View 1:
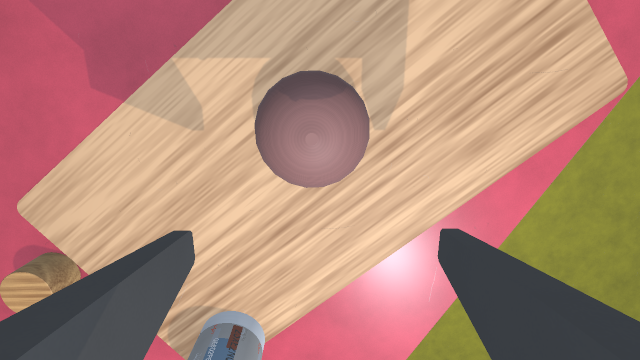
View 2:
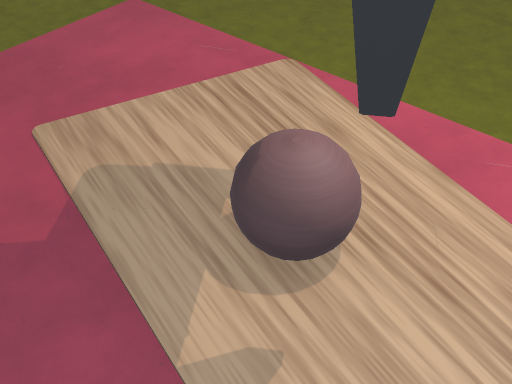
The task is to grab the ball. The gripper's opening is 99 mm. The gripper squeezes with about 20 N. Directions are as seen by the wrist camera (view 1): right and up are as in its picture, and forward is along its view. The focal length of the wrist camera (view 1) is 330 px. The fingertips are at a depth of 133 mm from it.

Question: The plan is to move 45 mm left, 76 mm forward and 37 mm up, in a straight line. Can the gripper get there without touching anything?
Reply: No

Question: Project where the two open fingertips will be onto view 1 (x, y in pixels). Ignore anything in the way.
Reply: (167, 162) and (324, 161)

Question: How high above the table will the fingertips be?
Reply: 37 mm

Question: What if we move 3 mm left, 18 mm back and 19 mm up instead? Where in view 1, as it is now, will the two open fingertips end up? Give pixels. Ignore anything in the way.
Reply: (165, 200) and (449, 199)

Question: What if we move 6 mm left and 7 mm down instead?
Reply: (178, 262) and (423, 260)

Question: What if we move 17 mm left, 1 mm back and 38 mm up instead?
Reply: (149, 150) and (397, 149)
